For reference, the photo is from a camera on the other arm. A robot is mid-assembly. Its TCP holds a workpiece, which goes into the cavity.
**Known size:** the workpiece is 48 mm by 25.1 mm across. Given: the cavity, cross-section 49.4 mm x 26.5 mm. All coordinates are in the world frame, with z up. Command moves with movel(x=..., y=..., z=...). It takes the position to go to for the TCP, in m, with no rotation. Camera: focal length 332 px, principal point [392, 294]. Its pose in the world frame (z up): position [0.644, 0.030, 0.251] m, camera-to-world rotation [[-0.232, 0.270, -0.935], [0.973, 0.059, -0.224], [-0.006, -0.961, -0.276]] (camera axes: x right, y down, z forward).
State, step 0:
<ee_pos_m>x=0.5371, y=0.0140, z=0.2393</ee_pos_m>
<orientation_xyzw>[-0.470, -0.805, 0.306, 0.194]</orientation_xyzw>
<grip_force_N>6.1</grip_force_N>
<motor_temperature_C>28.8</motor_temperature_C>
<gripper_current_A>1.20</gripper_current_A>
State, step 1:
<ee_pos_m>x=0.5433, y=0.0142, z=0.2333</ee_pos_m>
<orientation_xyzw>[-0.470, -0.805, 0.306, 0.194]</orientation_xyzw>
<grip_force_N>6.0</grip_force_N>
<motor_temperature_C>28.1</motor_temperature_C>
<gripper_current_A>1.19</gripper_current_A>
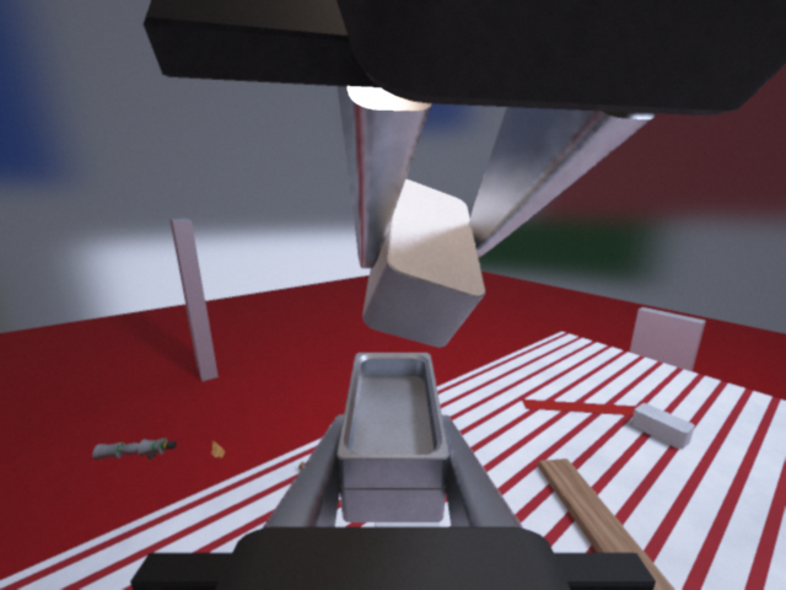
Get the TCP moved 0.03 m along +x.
movel(x=0.5733, y=0.0142, z=0.2333)

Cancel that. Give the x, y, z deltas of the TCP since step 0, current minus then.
x=0.0062, y=0.0002, z=-0.0060

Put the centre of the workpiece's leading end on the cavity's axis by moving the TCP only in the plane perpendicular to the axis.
movel(x=0.5486, y=0.0107, z=0.2328)
